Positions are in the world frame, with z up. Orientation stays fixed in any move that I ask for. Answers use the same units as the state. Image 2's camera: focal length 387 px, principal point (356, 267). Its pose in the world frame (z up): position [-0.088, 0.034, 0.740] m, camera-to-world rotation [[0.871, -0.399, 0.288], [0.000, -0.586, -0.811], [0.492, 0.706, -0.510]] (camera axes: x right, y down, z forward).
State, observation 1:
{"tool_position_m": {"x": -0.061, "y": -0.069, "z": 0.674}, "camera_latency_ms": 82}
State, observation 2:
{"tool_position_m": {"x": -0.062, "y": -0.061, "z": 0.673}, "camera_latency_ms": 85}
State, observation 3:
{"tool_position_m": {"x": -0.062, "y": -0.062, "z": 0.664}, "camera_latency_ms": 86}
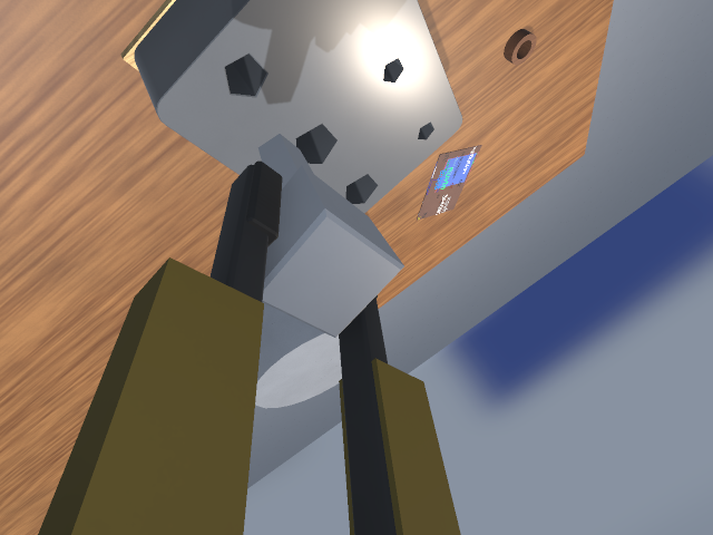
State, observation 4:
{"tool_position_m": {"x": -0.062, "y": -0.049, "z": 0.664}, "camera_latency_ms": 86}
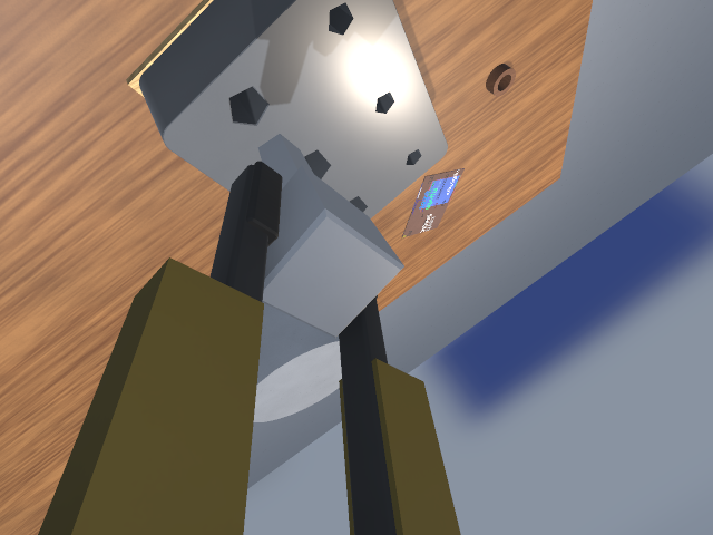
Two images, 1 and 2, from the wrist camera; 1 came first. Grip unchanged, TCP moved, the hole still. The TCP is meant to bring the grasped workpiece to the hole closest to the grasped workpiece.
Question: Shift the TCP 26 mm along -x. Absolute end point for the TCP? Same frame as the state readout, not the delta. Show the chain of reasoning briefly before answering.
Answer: Now at {"x": -0.062, "y": -0.049, "z": 0.664}
Move by {"x": -0.026, "y": 0.000, "z": 0.000}
x: -0.062 - 0.026 = -0.088
y: -0.049 + 0.000 = -0.049
z: 0.664 + 0.000 = 0.664
So: {"x": -0.088, "y": -0.049, "z": 0.664}
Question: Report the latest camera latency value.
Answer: 86 ms
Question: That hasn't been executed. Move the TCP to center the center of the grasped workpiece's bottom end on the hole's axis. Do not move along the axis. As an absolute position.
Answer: {"x": -0.061, "y": -0.049, "z": 0.664}
